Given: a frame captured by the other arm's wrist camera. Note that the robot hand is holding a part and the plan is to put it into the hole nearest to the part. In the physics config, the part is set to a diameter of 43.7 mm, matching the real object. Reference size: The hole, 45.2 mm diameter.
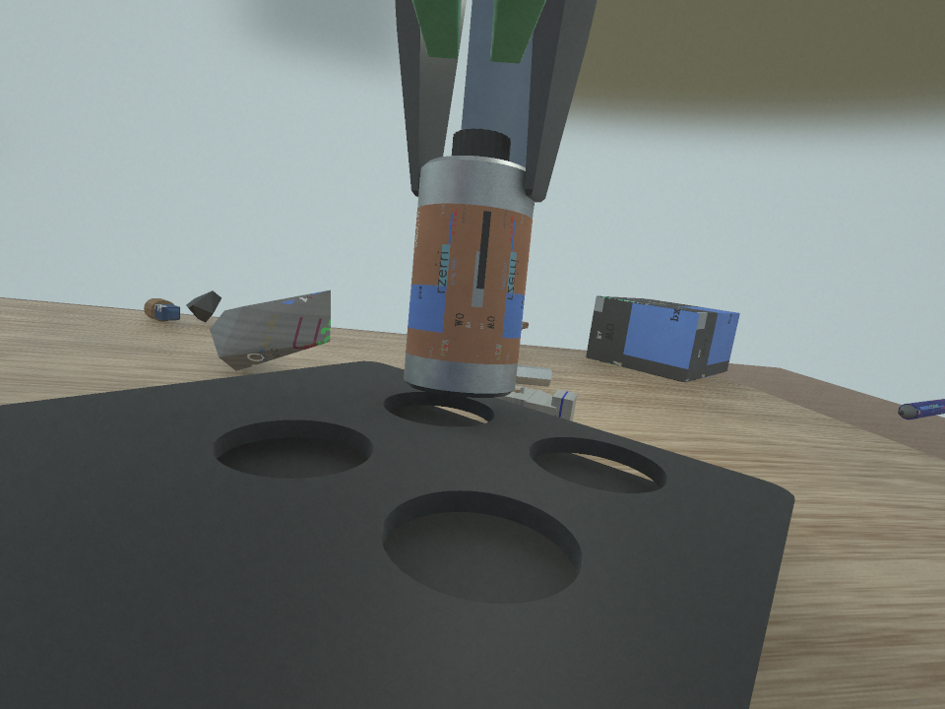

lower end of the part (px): [459, 387]
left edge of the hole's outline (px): [383, 401]
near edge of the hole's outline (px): [436, 425]
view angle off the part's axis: 81°
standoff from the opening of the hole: 11 mm
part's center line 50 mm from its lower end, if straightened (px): [475, 259]
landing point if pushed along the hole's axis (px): [455, 413]
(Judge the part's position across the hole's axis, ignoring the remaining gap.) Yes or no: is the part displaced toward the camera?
Yes
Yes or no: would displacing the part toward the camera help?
No
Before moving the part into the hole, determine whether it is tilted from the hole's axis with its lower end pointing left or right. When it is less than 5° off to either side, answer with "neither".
neither
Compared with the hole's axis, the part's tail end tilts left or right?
left
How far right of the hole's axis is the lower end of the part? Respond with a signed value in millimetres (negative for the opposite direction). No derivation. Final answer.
7
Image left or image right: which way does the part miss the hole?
Image right
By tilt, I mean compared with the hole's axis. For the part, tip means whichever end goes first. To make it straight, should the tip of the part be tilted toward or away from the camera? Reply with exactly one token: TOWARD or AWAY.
AWAY
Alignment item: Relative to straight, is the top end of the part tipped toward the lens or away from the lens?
The top end is tipped 6° away from the lens.
